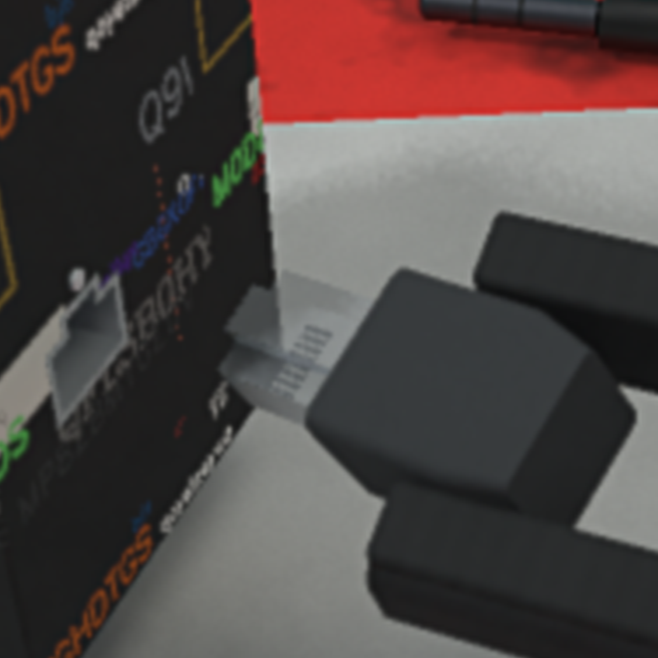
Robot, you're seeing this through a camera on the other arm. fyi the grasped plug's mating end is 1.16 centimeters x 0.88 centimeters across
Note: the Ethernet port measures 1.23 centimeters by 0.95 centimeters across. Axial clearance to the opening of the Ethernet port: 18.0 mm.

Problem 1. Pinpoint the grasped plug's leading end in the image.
[265, 337]

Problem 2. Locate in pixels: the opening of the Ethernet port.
[87, 349]

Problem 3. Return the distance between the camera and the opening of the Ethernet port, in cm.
20.2 cm

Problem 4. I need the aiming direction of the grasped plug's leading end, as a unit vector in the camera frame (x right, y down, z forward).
[-0.73, -0.28, 0.63]

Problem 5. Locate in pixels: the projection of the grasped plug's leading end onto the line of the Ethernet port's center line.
[253, 393]

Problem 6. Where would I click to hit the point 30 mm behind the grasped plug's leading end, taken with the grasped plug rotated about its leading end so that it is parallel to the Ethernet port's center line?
[566, 413]

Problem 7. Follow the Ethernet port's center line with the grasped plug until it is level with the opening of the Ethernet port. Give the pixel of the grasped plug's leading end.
[99, 294]

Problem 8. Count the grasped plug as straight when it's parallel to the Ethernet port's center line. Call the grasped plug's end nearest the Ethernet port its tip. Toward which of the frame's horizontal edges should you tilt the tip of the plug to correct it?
Toward the bottom edge

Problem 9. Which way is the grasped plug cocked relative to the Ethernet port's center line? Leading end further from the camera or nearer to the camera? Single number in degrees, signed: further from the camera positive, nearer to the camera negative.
20

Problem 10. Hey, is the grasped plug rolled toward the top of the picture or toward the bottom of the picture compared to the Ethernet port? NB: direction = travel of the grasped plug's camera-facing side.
Down

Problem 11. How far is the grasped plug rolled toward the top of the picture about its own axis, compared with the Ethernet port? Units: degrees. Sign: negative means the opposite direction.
-24

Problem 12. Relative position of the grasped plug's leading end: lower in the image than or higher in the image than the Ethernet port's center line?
Higher

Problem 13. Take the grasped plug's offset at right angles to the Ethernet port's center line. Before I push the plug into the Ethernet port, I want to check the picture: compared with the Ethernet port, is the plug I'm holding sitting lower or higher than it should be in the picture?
higher

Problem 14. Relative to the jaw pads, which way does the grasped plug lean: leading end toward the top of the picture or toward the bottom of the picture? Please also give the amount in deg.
Up, 12°
